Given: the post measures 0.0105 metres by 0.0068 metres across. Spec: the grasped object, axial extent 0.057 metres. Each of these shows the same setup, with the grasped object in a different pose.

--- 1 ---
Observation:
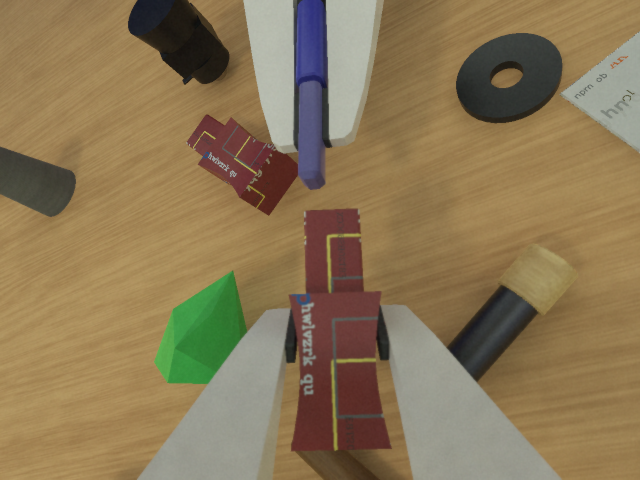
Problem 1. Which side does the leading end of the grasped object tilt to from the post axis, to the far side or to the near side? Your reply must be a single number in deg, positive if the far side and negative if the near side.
-6
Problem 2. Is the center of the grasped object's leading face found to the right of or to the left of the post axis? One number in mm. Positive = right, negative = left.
6
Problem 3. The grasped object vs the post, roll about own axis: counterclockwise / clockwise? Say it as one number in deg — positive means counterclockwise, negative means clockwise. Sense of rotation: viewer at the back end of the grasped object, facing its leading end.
-11
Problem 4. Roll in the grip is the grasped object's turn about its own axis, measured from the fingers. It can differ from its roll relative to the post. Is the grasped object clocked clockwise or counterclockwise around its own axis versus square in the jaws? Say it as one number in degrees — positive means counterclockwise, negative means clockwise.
0
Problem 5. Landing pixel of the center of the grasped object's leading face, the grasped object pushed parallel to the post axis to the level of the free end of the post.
(331, 181)
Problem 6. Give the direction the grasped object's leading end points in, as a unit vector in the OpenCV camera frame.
[-0.03, -0.97, 0.22]
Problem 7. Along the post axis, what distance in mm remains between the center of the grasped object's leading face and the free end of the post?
12 mm

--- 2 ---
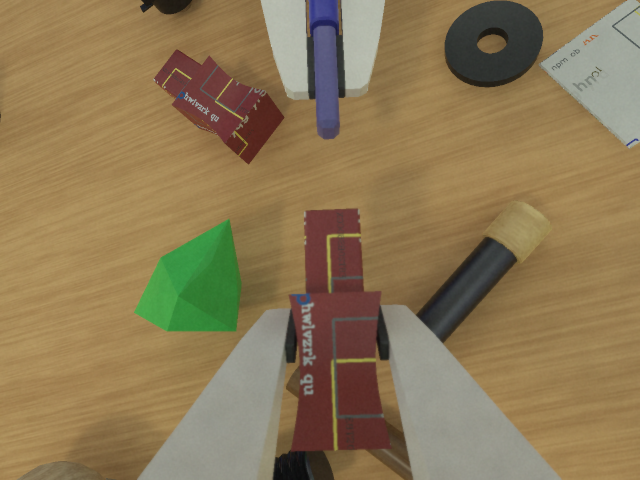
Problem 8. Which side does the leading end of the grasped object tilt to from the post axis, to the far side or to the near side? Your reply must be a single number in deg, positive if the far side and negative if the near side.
0
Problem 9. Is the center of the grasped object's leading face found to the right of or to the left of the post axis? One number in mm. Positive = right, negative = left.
0
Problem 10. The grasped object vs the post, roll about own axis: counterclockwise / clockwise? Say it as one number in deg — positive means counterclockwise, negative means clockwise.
0
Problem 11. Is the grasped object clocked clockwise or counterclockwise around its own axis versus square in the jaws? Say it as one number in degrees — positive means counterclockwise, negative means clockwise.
0
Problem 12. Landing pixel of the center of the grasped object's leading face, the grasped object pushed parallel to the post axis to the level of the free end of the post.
(328, 133)
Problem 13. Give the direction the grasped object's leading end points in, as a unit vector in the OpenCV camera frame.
[-0.03, -0.97, 0.22]
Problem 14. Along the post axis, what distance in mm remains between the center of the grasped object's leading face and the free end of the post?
26 mm

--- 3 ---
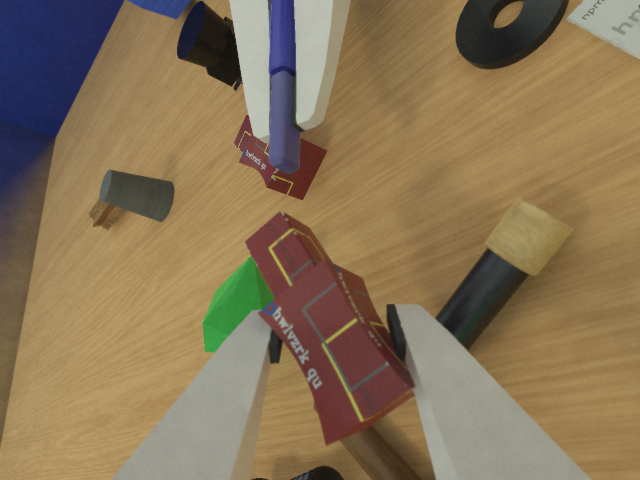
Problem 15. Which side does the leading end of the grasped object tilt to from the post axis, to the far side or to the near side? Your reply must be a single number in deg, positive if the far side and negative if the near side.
18
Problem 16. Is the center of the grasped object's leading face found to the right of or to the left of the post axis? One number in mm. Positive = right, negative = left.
-1
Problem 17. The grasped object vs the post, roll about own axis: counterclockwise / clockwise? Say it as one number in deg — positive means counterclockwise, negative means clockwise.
-8
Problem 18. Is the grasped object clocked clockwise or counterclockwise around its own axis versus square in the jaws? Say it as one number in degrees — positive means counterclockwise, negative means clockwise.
26
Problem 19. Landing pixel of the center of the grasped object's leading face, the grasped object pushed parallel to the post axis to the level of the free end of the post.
(280, 166)
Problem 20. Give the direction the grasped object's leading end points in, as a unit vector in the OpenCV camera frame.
[-0.49, -0.74, 0.46]
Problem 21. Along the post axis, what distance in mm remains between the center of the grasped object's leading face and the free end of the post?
22 mm

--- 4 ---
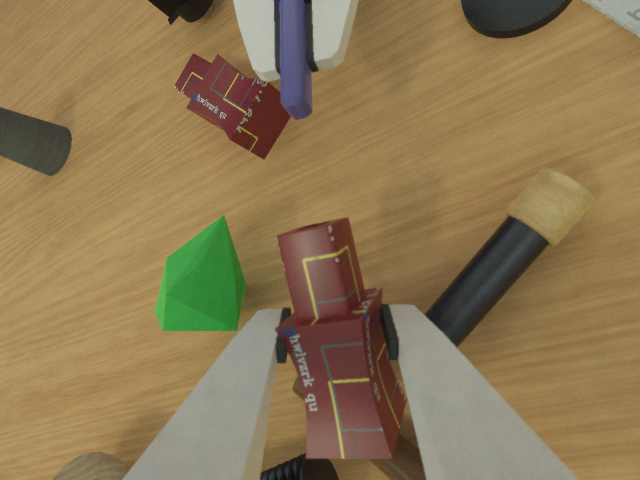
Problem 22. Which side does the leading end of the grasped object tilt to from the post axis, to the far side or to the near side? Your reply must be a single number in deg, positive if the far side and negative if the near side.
-18
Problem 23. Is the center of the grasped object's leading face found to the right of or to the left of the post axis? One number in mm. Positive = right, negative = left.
4
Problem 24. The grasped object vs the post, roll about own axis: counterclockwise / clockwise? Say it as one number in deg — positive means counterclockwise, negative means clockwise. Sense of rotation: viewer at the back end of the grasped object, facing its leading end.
5
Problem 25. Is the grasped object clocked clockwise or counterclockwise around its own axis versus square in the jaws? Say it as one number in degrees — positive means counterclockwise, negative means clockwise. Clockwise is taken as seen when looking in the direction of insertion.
18
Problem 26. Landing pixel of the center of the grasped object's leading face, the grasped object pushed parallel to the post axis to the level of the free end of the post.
(311, 120)
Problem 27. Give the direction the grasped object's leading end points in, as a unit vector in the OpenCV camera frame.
[-0.22, -0.97, -0.09]
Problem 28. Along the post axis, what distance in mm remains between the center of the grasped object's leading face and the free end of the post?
30 mm

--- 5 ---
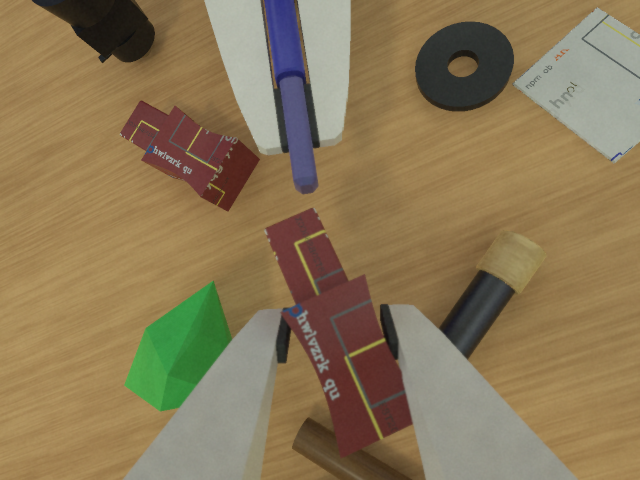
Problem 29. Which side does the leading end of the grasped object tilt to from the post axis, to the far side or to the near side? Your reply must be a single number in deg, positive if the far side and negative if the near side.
1
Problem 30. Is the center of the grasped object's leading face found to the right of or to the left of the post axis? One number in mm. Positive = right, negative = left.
-6
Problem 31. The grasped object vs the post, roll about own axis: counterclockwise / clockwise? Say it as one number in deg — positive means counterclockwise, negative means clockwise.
0
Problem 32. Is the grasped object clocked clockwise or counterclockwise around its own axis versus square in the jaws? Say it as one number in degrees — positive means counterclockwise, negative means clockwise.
0
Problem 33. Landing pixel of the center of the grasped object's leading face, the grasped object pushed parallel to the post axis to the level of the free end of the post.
(288, 195)
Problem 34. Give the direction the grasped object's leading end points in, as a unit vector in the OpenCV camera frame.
[-0.41, -0.88, 0.23]
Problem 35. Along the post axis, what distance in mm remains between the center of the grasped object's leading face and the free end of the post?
9 mm

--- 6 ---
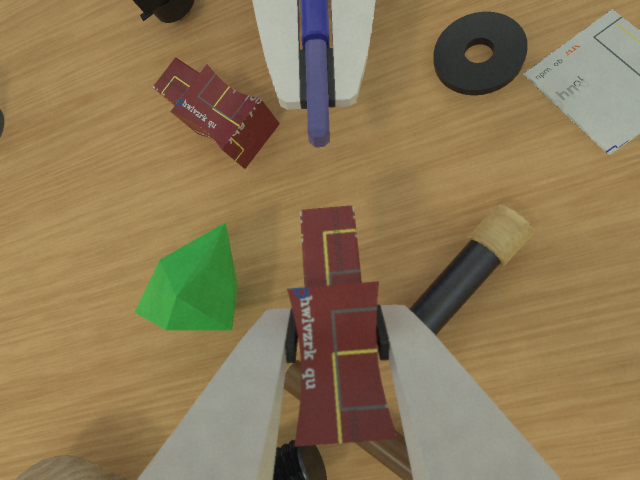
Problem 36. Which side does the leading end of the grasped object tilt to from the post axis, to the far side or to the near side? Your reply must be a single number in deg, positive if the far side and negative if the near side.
6
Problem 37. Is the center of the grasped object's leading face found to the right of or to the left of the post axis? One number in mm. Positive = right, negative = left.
2
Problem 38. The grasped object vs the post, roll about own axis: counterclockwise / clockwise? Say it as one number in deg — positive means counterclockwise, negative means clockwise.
1
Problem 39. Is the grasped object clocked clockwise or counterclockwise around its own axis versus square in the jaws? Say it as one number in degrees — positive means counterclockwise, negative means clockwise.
1
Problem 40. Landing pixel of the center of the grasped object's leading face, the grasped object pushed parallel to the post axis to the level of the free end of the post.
(324, 136)
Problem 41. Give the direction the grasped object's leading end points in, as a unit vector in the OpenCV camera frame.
[-0.07, -0.95, 0.31]
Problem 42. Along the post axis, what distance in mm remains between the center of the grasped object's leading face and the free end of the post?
26 mm

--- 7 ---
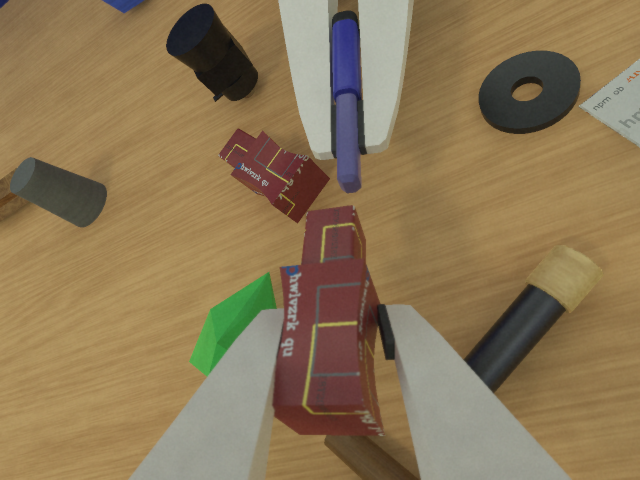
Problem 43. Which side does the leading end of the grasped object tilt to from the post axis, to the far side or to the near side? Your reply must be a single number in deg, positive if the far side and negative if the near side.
15
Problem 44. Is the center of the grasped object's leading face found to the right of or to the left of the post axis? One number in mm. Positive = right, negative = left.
-4
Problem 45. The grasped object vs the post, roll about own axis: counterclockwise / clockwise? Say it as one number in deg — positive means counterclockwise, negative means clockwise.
2
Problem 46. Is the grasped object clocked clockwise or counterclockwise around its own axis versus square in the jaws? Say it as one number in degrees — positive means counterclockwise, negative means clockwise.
13
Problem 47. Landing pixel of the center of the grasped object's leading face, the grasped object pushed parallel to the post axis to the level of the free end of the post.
(337, 190)
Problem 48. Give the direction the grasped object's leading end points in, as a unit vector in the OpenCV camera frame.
[0.07, -0.80, 0.59]
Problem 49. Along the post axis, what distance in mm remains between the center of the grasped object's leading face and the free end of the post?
13 mm
